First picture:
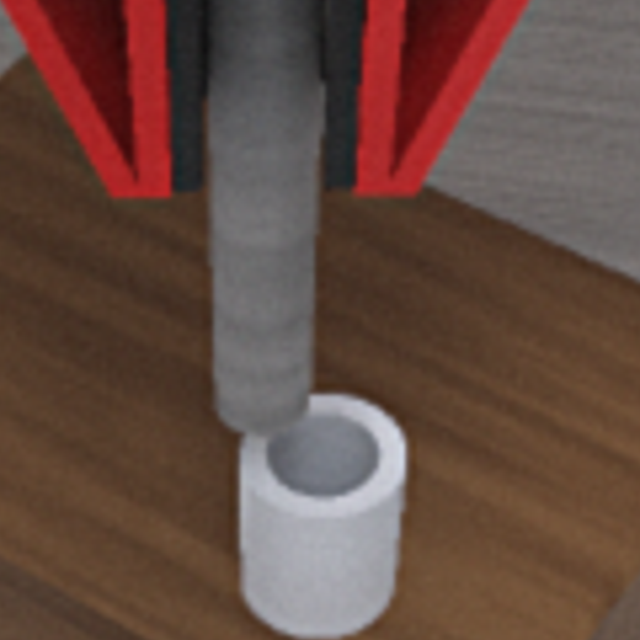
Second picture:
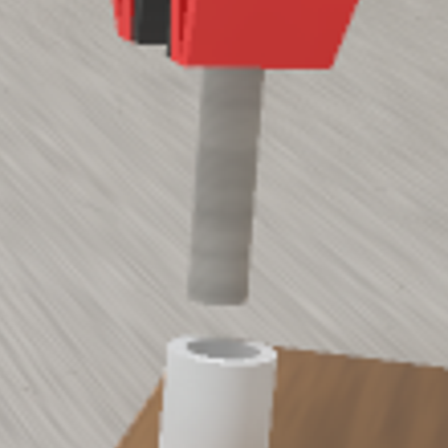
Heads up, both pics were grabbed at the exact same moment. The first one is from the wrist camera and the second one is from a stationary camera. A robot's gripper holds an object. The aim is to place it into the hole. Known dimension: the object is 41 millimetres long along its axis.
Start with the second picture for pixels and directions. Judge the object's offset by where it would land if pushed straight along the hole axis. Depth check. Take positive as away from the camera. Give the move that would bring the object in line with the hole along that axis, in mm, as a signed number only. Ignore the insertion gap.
-4
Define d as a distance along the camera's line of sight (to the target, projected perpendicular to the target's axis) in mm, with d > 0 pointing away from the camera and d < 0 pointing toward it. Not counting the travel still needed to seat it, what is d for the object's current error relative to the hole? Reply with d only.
4
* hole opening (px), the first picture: x=323, y=454
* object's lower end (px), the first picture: x=262, y=399
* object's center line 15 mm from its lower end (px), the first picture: x=263, y=212
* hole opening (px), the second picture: x=222, y=349
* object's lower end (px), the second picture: x=216, y=298
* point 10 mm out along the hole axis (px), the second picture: x=232, y=247
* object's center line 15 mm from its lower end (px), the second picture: x=227, y=145
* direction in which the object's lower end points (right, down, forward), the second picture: [-0.08, 0.96, 0.28]
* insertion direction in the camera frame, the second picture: [-0.10, 0.96, 0.27]
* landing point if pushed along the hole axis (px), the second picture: x=212, y=338
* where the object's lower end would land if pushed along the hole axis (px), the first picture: x=262, y=444
